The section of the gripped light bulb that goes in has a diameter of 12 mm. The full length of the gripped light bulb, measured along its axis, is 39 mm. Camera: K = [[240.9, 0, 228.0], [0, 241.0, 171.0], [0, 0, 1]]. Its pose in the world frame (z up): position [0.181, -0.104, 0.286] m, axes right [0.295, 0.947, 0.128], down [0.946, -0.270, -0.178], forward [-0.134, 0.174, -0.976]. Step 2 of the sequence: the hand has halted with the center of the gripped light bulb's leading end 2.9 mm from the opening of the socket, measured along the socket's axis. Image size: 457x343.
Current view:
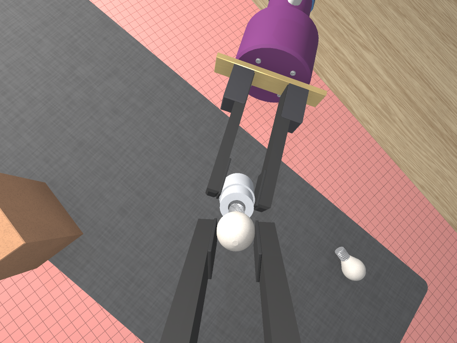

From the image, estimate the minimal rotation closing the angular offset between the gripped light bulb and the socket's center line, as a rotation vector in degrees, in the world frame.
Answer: [0, 0, 0]
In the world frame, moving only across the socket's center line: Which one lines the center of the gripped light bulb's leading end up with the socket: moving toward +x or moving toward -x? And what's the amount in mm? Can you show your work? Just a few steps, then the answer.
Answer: Move to the right ≈ 0.0 mm, along [0.34, 0.93, 0.16]
Move further from the camera ≈ 0.0 mm, along [0.82, -0.21, -0.53]
x: 0.0 × 0.34 + 0.0 × 0.82 = 0.0 mm
Final answer: 0.0 mm
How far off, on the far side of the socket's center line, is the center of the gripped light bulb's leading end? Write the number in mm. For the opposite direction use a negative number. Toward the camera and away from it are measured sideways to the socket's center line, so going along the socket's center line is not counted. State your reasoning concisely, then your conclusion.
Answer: Leading end at (236, 209), socket at (236, 207)
Gap along the axis ≈ 2.9 mm
Pushed straight in, it lands at (236, 207)
Its miss has a component of 0.0 px nearer to the camera
Scale that way ≈ 1.15 px/mm
Offset = 0.0 / 1.15 = 0.0 mm
Final answer: 0.0
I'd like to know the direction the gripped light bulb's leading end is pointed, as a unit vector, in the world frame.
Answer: [-0.45, 0.31, -0.84]
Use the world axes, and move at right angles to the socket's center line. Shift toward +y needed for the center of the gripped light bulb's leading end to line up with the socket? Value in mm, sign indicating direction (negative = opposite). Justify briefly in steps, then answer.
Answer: Move to the right ≈ 0.0 mm, along [0.34, 0.93, 0.16]
Move further from the camera ≈ 0.0 mm, along [0.82, -0.21, -0.53]
y: 0.0 × 0.93 + 0.0 × -0.21 = 0.0 mm
Final answer: 0.0
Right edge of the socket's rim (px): (245, 208)
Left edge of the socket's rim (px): (227, 207)
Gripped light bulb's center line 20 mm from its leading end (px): (236, 224)
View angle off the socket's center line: 30°
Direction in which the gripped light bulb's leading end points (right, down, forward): [0.05, -0.36, 0.93]
